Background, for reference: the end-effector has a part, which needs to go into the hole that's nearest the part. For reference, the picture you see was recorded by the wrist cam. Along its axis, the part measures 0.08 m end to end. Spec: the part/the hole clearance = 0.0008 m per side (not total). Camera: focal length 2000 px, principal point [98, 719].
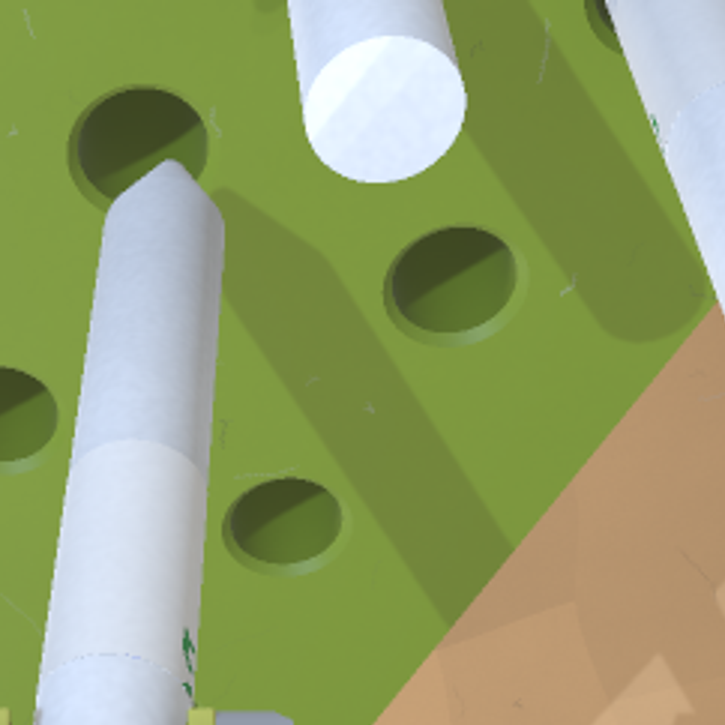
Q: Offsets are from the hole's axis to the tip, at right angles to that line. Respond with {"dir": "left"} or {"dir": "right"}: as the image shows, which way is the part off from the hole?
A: {"dir": "right"}
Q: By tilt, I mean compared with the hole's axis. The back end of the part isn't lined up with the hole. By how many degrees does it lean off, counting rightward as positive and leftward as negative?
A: -5°
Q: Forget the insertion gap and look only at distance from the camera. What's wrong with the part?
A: Too close to the camera.
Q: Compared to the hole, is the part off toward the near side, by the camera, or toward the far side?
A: Toward the near side, 2 mm.
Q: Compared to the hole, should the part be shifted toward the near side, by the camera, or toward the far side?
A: Toward the far side, 2 mm.
